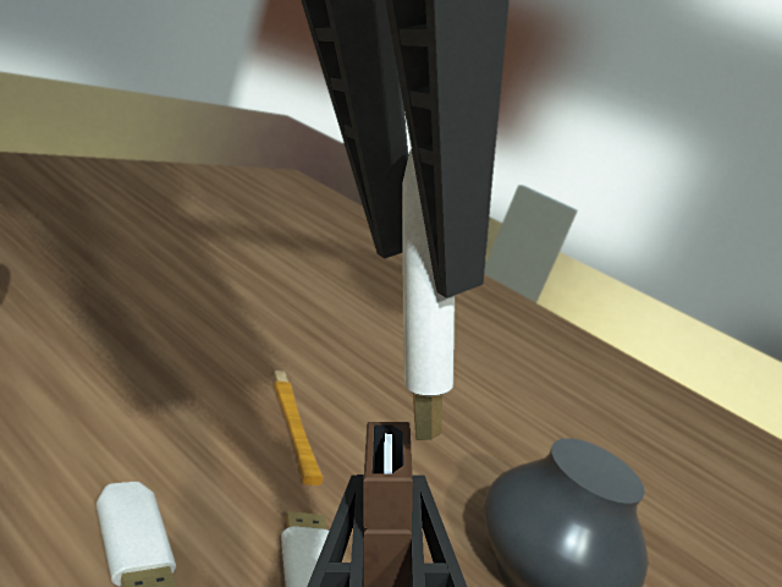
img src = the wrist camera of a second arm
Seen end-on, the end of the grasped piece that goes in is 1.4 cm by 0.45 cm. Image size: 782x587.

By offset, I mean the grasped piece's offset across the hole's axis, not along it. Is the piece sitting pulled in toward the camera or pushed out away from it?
Pushed out away from the camera, 3.4 mm.
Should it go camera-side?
Yes.
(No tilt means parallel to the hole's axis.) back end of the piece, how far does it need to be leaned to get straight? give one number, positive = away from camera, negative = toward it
-4°
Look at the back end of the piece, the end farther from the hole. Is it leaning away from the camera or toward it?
Away
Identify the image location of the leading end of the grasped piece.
[427, 420]
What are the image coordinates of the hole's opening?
[388, 447]
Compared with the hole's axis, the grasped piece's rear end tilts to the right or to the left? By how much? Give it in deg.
1 deg left
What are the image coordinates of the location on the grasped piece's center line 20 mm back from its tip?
[427, 313]
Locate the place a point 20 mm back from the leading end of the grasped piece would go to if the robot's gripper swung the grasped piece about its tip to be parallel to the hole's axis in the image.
[430, 316]
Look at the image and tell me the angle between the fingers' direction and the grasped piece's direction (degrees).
11
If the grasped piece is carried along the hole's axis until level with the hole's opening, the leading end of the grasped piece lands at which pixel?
[426, 437]
